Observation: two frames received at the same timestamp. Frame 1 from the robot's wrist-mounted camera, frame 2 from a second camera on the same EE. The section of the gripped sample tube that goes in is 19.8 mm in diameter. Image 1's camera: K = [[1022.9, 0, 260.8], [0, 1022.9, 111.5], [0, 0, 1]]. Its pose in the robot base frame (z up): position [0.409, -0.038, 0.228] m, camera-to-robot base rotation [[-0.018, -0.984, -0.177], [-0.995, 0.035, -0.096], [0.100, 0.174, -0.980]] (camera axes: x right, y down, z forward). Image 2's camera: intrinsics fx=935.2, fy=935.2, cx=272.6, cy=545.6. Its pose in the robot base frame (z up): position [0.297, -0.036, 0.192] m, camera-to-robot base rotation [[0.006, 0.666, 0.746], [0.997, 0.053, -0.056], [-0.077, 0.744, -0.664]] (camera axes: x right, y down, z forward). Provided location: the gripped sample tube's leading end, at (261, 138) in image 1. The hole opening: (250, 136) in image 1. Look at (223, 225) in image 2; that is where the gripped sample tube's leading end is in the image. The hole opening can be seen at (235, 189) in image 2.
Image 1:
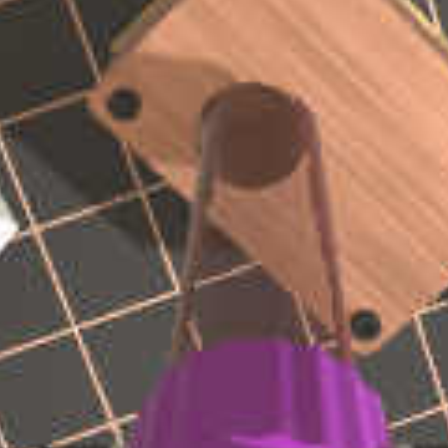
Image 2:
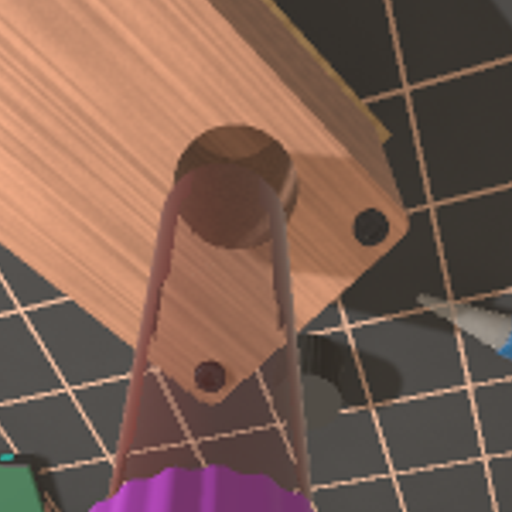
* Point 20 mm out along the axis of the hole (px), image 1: (247, 175)
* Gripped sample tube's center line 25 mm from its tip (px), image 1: (261, 196)
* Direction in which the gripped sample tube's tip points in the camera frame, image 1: [0.00, -0.32, 0.95]
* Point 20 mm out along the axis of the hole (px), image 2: (236, 241)
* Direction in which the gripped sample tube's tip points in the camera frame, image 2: [-0.02, -0.64, 0.77]
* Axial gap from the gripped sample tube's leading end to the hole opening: 0.0084 m
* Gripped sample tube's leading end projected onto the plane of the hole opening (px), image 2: (223, 204)
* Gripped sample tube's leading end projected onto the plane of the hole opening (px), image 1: (261, 123)

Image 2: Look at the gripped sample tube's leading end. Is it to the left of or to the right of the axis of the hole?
Left

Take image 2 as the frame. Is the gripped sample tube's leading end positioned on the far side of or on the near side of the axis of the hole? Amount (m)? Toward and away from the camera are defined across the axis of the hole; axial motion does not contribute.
0.0025 m to the far side

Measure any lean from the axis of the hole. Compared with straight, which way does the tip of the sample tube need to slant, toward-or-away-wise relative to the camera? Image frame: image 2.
Toward the camera

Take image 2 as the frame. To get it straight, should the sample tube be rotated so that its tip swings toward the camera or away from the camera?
Toward the camera
